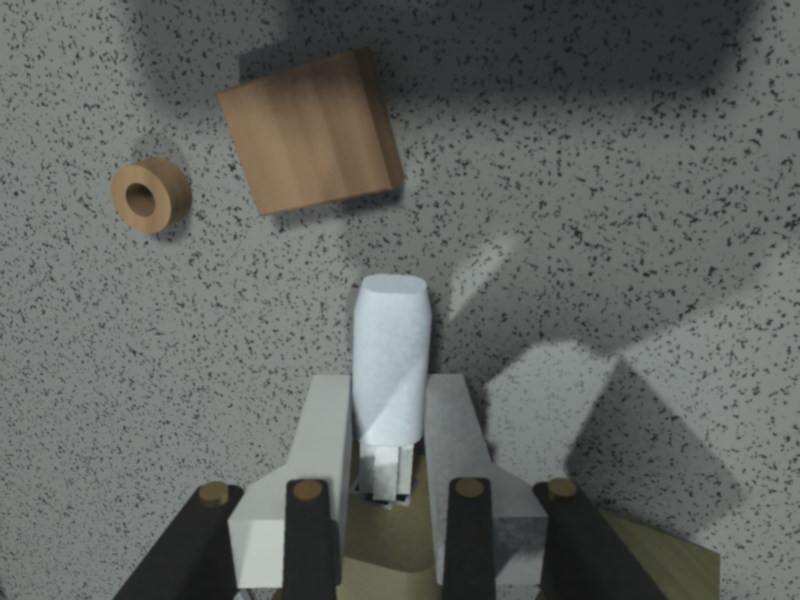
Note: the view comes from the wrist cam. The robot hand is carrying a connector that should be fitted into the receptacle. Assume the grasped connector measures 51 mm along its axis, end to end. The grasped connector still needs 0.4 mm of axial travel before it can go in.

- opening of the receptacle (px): (384, 486)
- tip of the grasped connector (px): (384, 484)
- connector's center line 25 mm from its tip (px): (388, 392)
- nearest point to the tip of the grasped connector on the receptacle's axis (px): (384, 484)
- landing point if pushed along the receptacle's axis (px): (384, 486)

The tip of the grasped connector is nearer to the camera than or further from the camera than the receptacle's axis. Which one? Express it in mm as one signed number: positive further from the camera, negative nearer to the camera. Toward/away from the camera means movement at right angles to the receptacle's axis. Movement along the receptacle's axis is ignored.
0.0

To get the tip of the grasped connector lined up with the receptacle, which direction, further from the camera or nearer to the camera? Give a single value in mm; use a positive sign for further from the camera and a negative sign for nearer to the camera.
0.0

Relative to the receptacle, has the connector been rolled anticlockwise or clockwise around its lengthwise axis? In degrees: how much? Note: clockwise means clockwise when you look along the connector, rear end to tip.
19.5° anticlockwise

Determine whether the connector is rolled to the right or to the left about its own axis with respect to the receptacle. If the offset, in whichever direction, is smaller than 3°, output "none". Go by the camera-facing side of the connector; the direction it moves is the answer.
right

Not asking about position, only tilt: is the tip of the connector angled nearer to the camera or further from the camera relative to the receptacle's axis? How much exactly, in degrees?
0.6° nearer

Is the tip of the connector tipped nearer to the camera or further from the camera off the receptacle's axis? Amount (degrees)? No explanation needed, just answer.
0.6° nearer

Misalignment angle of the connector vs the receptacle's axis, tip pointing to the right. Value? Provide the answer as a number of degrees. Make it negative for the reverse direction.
-2.7

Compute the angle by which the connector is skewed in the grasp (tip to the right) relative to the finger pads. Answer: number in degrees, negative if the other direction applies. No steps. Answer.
-2.7
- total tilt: 2.7°
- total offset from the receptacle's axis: 0.0 mm
